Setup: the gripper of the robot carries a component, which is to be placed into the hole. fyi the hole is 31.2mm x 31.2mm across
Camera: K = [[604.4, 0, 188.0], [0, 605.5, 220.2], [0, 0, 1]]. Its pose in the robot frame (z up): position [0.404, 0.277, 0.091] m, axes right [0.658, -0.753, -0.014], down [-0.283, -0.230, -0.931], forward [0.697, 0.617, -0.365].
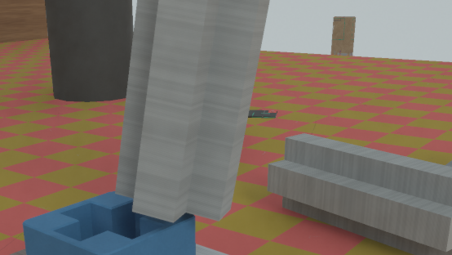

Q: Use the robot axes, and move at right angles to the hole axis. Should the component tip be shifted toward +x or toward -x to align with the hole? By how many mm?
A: -x, 12 mm
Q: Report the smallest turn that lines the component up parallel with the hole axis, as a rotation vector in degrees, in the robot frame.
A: [-7, -7, 0]
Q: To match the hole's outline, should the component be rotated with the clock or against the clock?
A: with
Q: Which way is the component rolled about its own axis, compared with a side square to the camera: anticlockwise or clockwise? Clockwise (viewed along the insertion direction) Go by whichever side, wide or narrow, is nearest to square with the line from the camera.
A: Clockwise
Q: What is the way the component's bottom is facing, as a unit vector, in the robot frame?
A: [-0.11, 0.12, -0.99]
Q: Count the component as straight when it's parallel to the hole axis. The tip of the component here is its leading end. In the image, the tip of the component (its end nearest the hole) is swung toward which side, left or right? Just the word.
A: left
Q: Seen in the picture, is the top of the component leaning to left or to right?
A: right
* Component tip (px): (173, 201)
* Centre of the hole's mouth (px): (109, 218)
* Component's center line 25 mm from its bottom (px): (186, 114)
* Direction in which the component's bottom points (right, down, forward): [-0.15, 0.92, 0.35]
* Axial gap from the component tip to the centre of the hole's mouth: 5 mm
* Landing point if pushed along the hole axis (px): (173, 216)
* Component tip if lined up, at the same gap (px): (108, 203)
